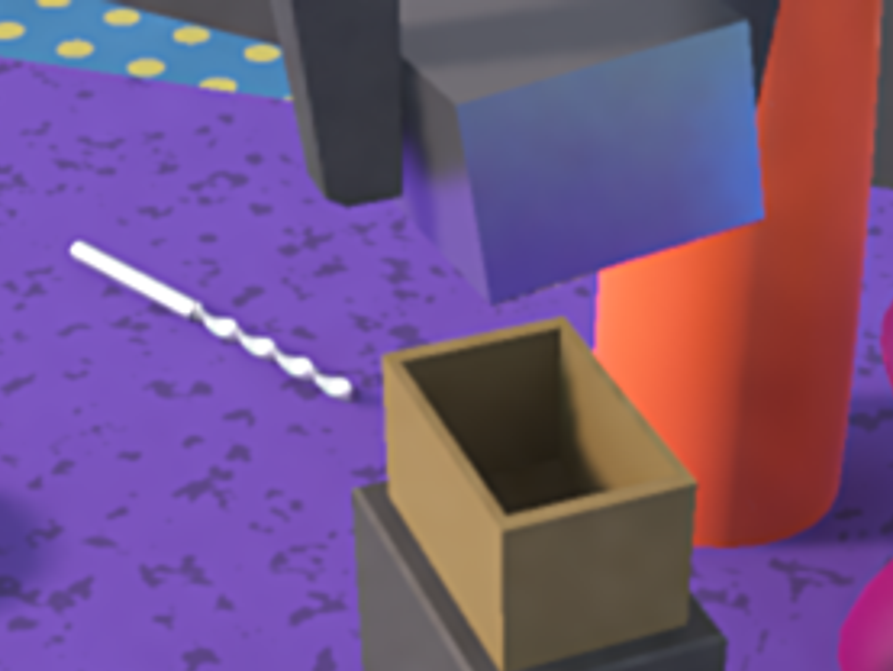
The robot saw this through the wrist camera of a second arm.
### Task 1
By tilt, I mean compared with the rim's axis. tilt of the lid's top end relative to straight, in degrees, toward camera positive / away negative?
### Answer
-3.6°
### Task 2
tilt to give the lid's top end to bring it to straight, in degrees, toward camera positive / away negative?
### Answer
+3.6°
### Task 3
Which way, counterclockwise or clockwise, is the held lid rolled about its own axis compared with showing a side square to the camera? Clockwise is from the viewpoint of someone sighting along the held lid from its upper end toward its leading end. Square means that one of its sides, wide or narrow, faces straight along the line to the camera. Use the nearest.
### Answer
counterclockwise
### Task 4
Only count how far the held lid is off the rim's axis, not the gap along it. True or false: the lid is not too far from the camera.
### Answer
False
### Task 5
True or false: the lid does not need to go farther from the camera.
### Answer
True
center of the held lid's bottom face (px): [545, 186]
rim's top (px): [534, 416]
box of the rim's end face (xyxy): [381, 315, 697, 531]
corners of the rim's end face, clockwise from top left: [381, 354], [564, 315], [697, 482], [501, 531]
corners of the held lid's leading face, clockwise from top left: [347, 155], [591, 83], [764, 221], [491, 308]
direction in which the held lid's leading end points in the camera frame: [0.10, 0.76, 0.65]
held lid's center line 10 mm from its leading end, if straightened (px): [547, 82]
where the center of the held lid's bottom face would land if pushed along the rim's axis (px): [543, 376]
